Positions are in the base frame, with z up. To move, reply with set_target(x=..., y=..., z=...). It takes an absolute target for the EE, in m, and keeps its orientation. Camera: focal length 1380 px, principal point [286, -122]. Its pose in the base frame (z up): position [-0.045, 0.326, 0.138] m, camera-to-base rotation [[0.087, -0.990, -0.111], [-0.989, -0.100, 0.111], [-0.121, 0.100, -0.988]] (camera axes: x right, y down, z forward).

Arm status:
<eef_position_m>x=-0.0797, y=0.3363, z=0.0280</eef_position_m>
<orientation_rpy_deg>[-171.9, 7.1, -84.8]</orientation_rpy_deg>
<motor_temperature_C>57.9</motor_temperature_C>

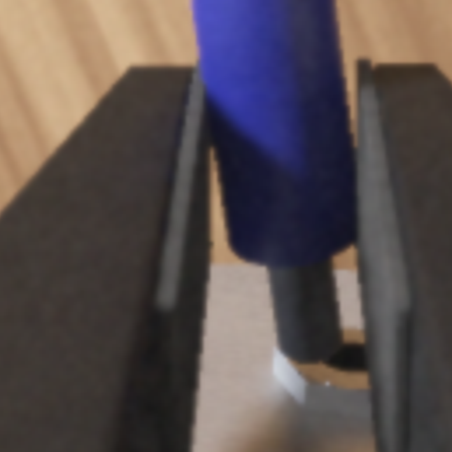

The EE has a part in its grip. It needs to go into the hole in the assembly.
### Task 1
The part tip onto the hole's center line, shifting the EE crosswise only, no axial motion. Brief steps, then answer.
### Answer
Now at x=-0.0797, y=0.3363, z=0.0280
Move by x=0.0000, y=-0.0032, z=-0.0030
x: -0.0797 + 0.0000 = -0.0797
y: 0.3363 - 0.0032 = 0.3331
z: 0.0280 - 0.0030 = 0.0250
=> set_target(x=-0.0797, y=0.3331, z=0.0250)
